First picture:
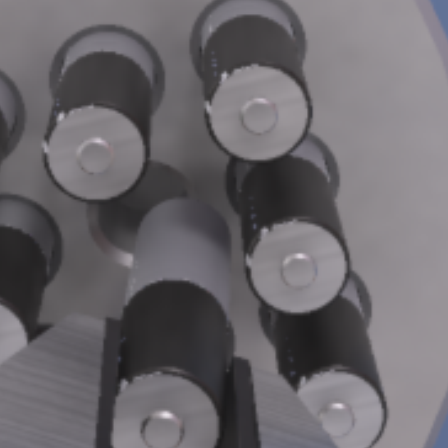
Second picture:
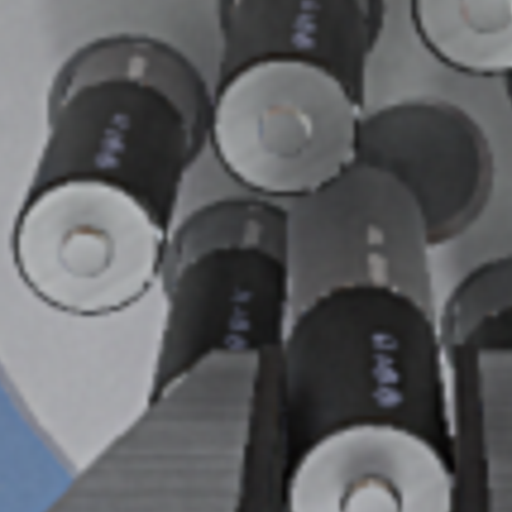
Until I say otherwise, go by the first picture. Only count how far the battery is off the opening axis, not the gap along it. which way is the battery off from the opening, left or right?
right
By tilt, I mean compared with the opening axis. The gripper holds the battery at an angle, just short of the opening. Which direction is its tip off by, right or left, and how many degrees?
Right, 2 degrees
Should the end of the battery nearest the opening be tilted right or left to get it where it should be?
left
